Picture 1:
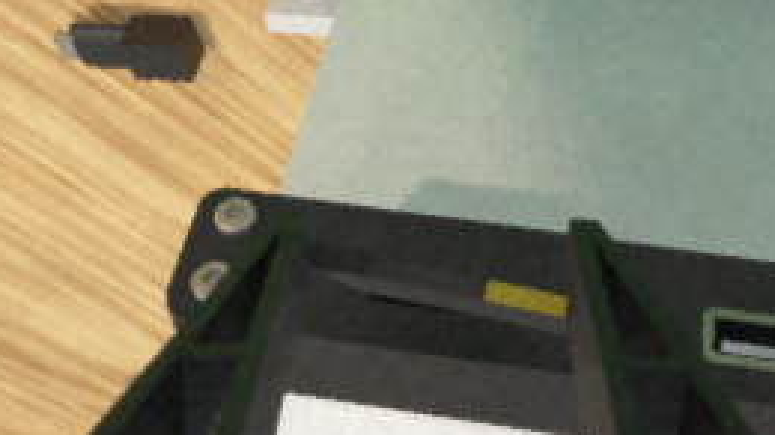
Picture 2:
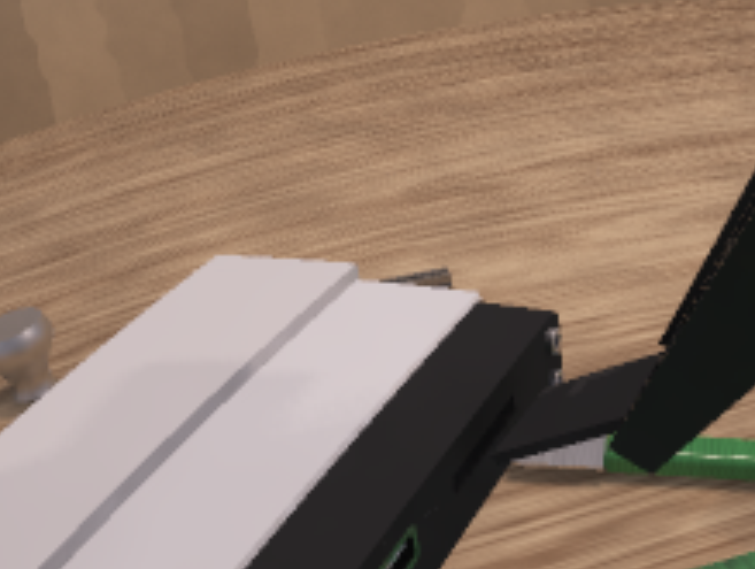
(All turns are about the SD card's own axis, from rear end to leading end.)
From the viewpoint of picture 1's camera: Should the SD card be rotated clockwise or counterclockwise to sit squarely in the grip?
Counterclockwise
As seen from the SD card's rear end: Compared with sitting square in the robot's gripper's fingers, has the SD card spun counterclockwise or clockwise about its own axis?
Clockwise
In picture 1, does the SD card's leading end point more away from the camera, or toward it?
Away
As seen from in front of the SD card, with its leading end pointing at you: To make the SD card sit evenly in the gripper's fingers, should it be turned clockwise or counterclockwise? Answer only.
Clockwise
